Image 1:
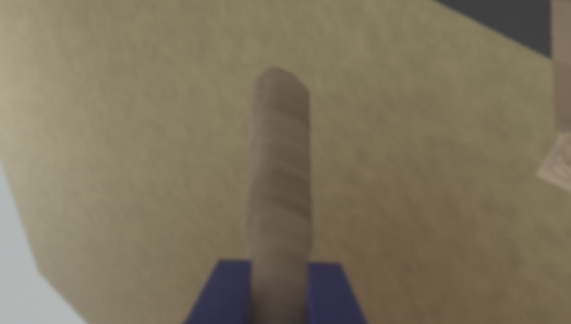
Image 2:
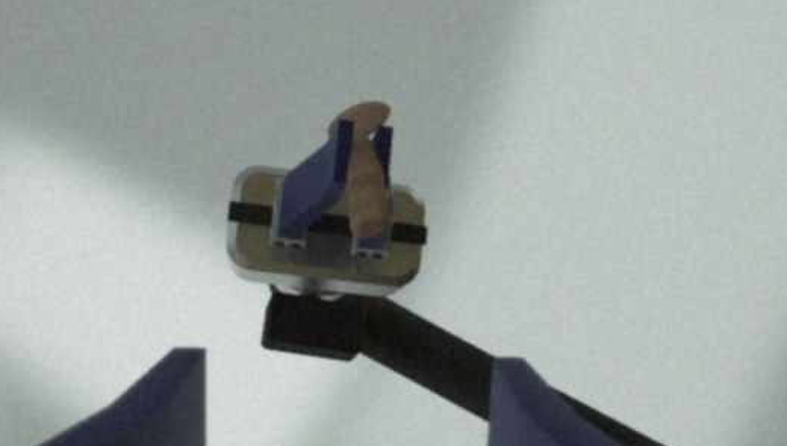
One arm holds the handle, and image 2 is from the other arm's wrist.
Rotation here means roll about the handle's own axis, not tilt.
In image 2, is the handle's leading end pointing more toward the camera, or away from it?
toward

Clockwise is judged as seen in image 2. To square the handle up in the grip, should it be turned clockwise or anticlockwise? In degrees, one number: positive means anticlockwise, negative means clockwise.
-30

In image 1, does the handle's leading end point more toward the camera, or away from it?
away

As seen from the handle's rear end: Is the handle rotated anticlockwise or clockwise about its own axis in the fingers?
clockwise

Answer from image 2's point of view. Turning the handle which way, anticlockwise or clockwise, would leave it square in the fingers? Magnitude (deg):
clockwise, 30°
